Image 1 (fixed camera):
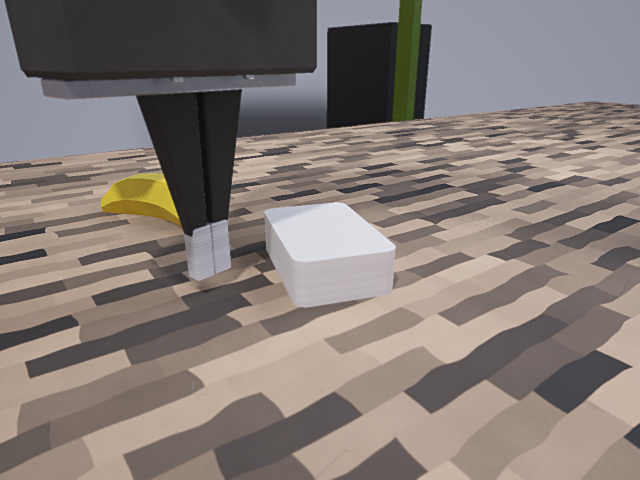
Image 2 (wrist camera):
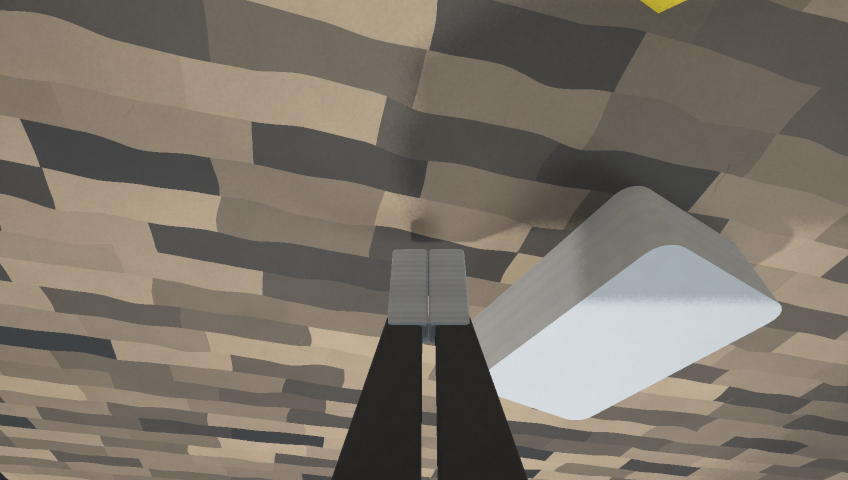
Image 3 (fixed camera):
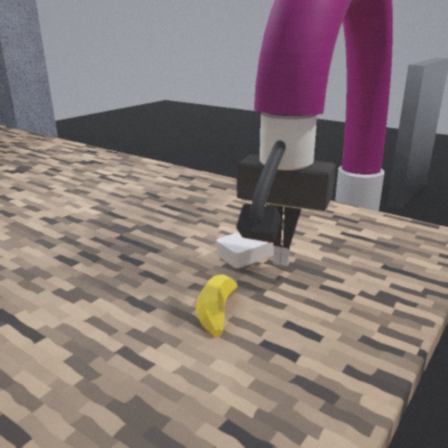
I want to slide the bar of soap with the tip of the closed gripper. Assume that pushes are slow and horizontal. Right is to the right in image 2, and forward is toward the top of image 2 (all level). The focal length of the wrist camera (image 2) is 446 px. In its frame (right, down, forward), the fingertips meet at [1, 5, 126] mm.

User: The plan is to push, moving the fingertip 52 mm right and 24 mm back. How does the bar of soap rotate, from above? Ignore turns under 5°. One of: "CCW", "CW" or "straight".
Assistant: straight
